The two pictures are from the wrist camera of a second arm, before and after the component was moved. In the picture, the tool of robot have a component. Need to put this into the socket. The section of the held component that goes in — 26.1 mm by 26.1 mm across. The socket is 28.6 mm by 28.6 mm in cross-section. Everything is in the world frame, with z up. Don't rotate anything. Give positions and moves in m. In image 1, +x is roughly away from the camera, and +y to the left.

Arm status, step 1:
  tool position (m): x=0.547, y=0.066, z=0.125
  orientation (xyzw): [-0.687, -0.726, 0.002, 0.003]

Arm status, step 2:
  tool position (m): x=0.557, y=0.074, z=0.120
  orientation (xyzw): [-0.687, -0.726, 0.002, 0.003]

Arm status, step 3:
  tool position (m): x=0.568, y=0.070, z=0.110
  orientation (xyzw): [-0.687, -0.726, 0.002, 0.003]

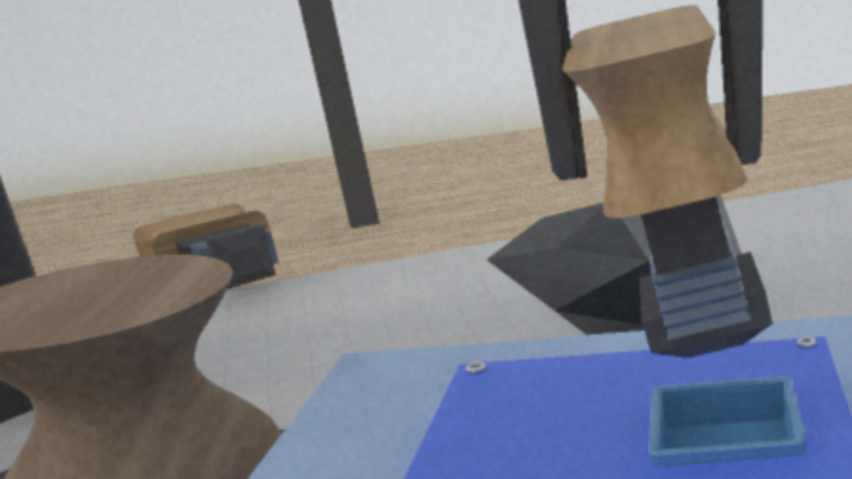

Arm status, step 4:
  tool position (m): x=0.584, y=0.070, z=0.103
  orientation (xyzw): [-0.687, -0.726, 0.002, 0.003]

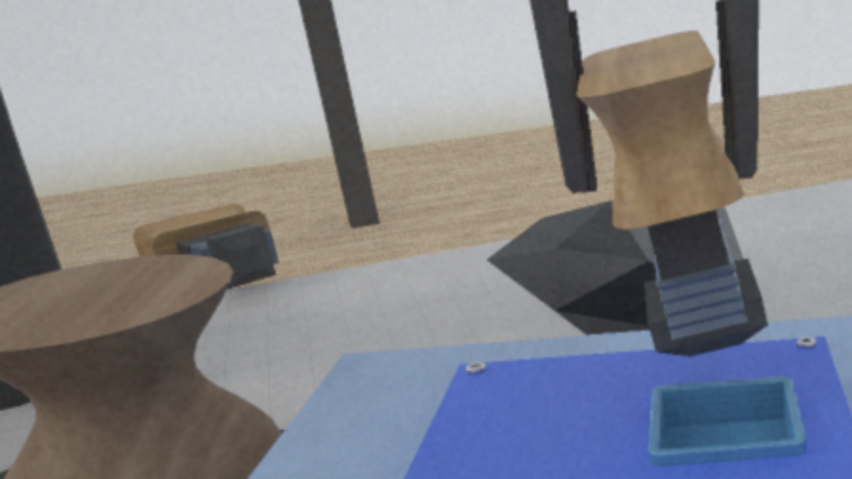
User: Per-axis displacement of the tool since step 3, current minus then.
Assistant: x=0.016, y=0.000, z=-0.007
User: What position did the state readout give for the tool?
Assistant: x=0.584, y=0.070, z=0.103
